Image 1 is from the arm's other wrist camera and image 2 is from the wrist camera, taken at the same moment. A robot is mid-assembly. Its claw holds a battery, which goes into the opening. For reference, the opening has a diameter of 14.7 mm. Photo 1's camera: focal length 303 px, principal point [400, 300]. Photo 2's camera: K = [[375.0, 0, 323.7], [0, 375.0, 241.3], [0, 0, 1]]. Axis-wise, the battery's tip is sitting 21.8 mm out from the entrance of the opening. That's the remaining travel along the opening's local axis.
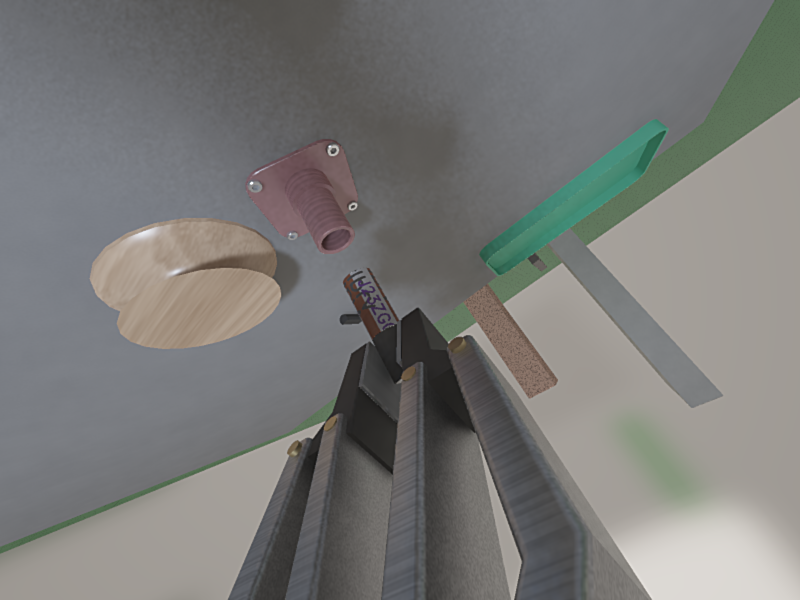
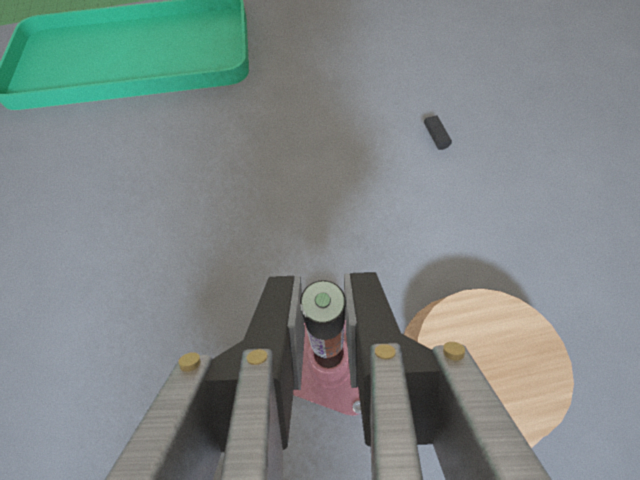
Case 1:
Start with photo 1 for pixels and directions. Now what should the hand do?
It's lined up and straight, so slide it straight in.
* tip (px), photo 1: [356, 277]
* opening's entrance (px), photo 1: [336, 241]
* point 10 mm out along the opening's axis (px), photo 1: [345, 257]
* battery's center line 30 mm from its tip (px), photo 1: [387, 333]
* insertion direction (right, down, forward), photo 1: [-0.48, -0.81, 0.34]
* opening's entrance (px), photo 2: [328, 352]
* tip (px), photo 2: [326, 340]
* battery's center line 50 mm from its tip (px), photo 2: [322, 301]
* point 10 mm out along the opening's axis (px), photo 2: [327, 347]
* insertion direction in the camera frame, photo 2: [0.04, 0.47, 0.88]
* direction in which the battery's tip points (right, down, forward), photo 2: [0.03, 0.48, 0.88]
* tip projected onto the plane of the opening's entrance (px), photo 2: [328, 351]
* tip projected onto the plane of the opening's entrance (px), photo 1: [337, 241]
